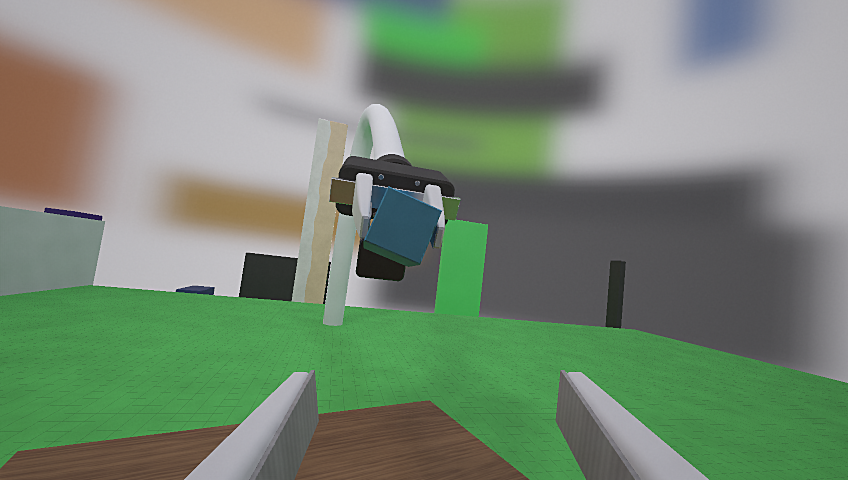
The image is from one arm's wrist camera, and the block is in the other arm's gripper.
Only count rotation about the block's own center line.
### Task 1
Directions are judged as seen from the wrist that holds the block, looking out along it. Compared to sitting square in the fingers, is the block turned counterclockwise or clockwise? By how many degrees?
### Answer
16° counterclockwise
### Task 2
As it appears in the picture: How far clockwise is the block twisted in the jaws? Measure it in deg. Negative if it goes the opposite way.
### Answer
16
